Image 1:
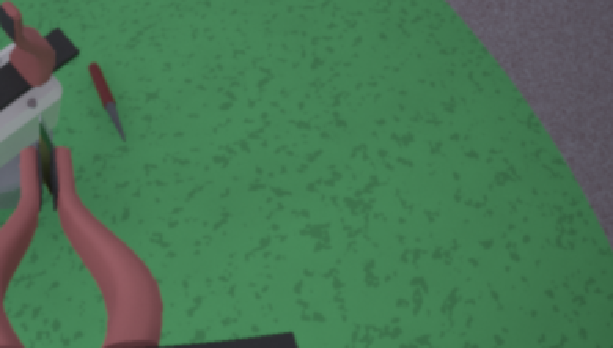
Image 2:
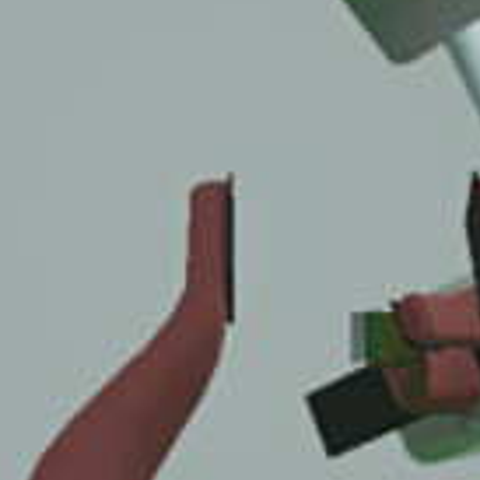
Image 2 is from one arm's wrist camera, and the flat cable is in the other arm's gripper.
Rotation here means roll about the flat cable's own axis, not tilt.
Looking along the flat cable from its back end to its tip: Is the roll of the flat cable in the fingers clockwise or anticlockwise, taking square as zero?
Anticlockwise
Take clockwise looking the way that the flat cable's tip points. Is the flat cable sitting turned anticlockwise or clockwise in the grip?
Anticlockwise
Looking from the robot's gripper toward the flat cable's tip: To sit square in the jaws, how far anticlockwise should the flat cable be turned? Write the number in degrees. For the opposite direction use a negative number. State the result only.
-24
